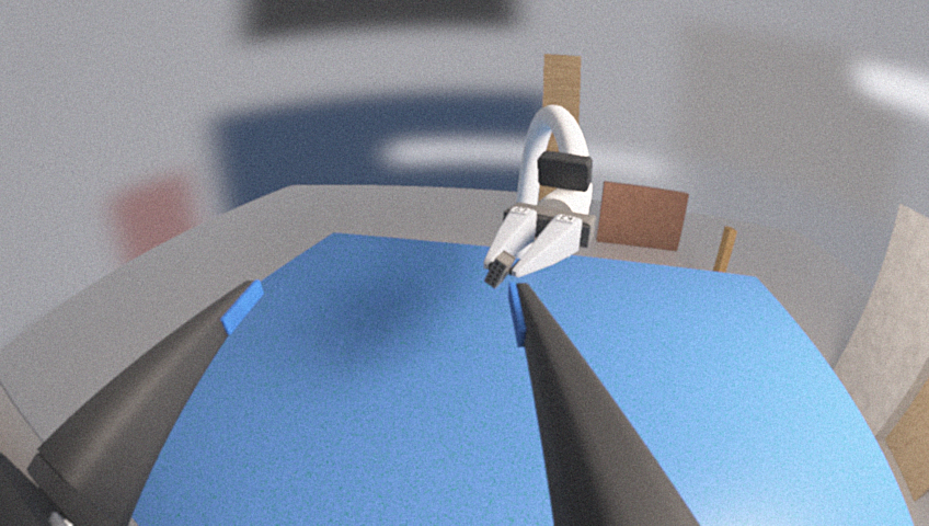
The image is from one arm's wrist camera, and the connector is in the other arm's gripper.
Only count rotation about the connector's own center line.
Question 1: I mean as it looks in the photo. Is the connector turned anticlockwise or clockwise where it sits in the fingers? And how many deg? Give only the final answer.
23 deg clockwise
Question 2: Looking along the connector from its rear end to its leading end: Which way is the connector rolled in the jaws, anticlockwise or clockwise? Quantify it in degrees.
23 deg anticlockwise
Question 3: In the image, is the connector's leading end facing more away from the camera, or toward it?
Toward
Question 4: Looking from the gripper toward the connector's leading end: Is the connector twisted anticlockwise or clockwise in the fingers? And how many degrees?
23 deg anticlockwise
